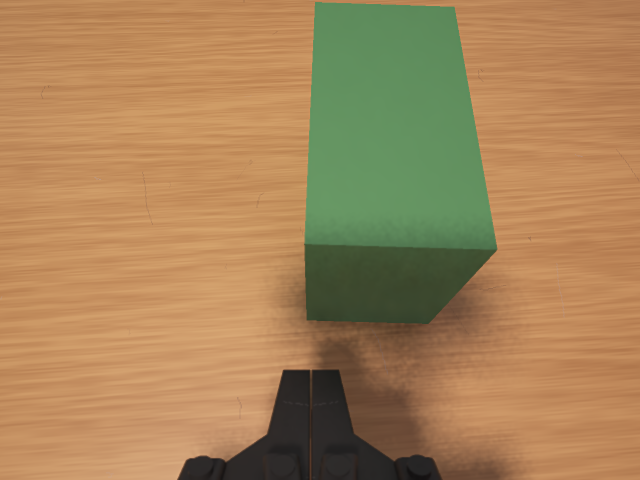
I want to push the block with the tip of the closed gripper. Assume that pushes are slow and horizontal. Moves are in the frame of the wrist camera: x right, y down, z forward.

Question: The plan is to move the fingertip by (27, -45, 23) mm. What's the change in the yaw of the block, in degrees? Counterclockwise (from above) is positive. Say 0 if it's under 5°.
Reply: 6
